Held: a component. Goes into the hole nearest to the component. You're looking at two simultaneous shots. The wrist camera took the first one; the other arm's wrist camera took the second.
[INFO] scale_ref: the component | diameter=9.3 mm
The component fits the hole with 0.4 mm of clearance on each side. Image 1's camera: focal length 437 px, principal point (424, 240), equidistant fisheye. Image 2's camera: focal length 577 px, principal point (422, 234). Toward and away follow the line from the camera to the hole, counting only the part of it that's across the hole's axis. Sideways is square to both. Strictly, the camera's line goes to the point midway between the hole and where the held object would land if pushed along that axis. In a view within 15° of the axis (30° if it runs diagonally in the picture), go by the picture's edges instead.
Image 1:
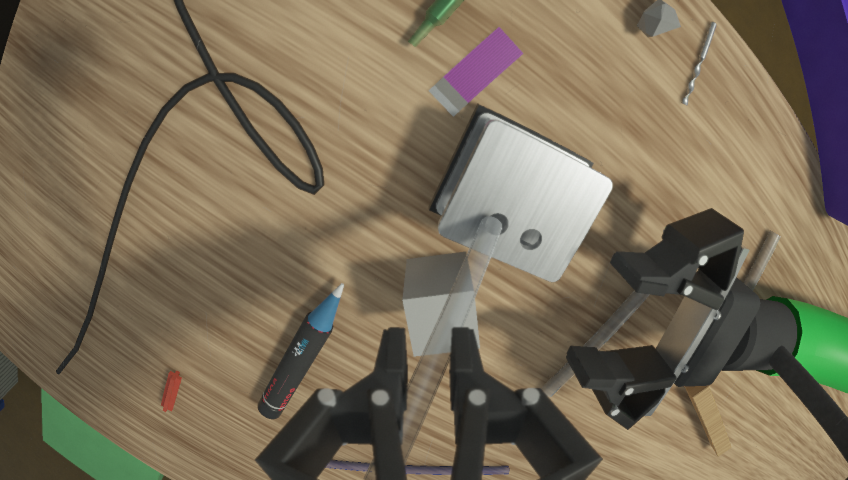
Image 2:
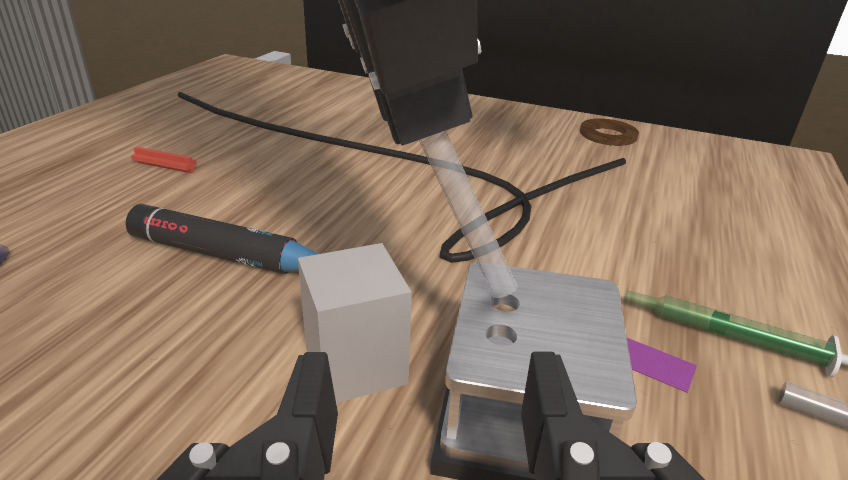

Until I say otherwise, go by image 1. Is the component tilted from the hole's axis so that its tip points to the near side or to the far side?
near side

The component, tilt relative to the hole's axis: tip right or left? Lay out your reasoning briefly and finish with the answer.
Tip at (491, 224)
50 mm back along its center line: (452, 317)
If it were straight, that would be at (512, 278)
The difference has a component of 72.9 px left
At about 2.96 px/mm, that's 72.9 / 2.96 = 24.6 mm
Its back end leans asin(24.6 / 50) = 29° that way, so its tip points right
=> right
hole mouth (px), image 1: (497, 224)
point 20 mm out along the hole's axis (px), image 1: (504, 242)
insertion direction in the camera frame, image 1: [0.01, -0.38, 0.93]
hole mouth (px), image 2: (505, 302)
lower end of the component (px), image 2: (505, 291)
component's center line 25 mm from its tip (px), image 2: (475, 228)
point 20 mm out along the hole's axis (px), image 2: (511, 254)
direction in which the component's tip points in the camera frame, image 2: [0.43, 0.87, 0.23]
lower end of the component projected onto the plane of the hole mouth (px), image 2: (504, 296)
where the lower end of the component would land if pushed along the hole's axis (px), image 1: (490, 222)

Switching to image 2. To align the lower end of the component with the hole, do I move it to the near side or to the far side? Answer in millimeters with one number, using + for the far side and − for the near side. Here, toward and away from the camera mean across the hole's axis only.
-2.9

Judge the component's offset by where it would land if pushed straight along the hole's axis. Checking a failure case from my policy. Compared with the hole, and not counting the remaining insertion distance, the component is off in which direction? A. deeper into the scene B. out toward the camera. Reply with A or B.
A

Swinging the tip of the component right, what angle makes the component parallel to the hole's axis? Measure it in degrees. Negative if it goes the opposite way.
-31

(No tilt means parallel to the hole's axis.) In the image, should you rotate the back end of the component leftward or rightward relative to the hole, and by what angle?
Rightward, 31°
